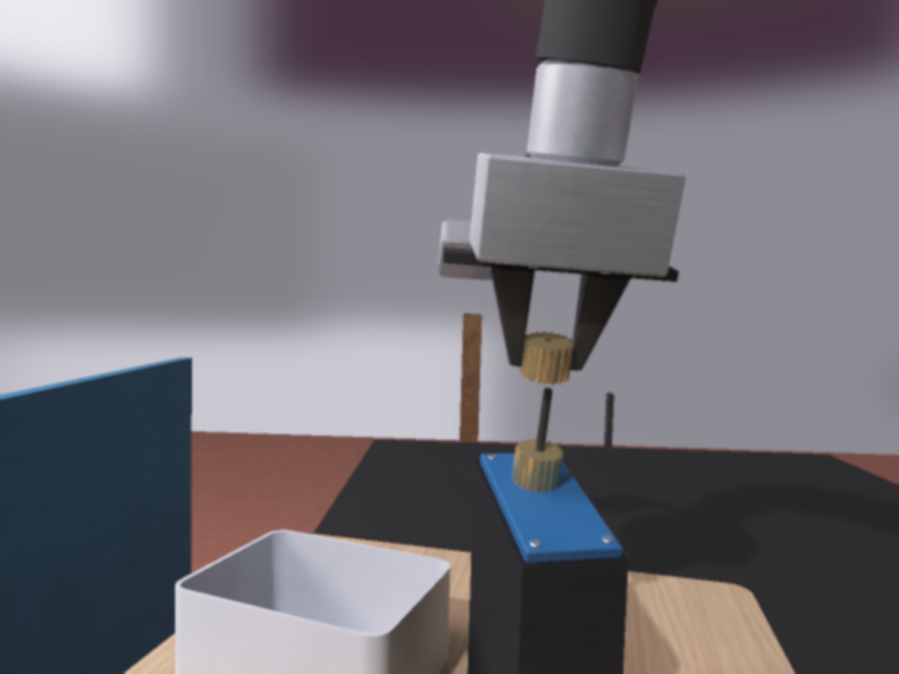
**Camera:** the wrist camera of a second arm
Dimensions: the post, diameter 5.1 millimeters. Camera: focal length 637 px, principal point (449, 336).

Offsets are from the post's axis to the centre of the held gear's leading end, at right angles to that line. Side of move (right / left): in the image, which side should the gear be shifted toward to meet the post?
Right

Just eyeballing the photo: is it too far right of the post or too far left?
It's too far left.

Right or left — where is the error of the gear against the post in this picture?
Left
